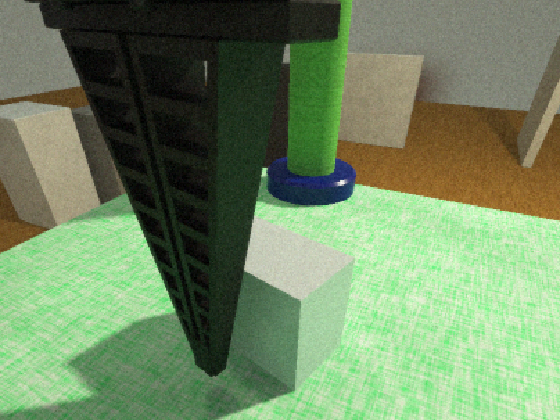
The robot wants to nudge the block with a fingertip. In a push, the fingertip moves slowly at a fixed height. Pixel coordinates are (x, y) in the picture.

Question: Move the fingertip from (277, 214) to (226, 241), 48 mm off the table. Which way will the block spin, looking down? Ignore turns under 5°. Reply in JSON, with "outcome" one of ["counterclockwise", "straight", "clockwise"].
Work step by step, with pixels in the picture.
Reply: In the picture, it goes mostly left.
The center of mass is at (271, 297). Projected to the push's height, it's at (271, 265).
The push's line passes above the center of mass.
Pushing left, above the center of mass, turns it counterclockwise.
Answer: {"outcome": "counterclockwise"}
